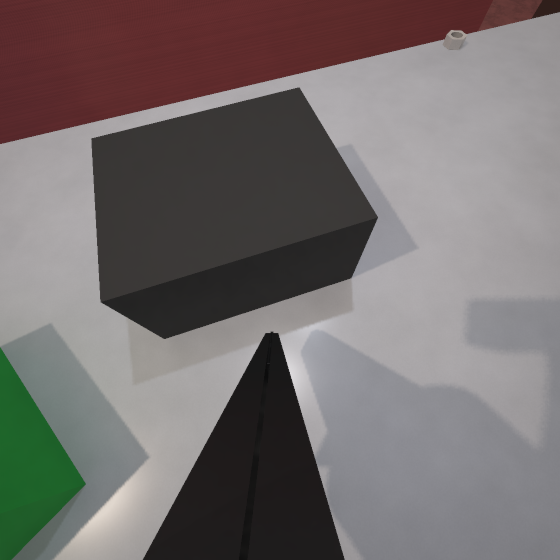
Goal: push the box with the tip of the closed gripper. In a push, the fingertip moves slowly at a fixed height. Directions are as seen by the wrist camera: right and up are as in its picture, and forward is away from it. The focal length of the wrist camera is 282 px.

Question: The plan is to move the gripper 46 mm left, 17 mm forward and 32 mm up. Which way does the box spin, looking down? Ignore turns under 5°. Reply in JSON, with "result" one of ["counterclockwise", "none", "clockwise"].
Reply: {"result": "clockwise"}

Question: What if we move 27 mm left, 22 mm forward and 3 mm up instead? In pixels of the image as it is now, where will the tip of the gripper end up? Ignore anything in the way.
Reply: [230, 330]

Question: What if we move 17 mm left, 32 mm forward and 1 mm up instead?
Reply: [248, 331]

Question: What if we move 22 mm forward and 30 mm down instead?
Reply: [273, 383]

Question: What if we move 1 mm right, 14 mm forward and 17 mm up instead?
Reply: [275, 311]

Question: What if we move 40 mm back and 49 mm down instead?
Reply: [270, 488]

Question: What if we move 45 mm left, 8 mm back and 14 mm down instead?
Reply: [186, 374]
